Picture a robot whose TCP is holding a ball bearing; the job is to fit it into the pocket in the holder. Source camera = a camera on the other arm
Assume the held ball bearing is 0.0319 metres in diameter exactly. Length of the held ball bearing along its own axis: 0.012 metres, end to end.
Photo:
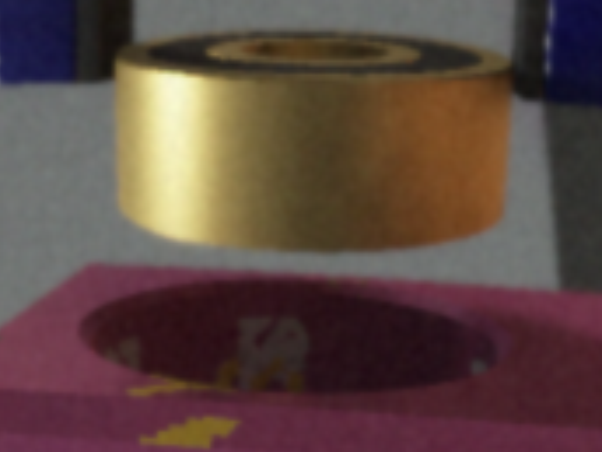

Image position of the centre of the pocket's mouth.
(295, 325)

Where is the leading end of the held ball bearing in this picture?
(311, 196)

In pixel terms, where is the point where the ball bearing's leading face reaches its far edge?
(312, 155)

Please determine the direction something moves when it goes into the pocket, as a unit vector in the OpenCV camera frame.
[-0.03, 0.93, 0.38]

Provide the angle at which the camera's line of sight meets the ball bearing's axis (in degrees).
76 degrees

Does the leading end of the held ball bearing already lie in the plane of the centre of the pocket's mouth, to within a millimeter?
No

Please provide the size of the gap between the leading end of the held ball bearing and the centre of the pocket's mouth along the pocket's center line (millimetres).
9.4 mm

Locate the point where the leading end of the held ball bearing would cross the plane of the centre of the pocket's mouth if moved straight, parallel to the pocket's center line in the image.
(308, 305)

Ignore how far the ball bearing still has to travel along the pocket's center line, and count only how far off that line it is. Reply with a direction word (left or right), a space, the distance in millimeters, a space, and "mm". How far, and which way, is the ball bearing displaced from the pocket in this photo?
right 1.0 mm

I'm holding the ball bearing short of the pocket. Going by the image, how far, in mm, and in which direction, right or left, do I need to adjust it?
1.0 mm, left

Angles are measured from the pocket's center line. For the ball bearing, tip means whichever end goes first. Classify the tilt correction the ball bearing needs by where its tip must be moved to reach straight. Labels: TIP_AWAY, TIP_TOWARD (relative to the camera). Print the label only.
TIP_TOWARD

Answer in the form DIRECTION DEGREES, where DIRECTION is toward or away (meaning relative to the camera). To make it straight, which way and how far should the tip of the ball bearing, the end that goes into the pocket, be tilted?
toward 6

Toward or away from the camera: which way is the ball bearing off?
Away from the camera

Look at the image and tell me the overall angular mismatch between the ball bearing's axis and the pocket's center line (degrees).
6 degrees
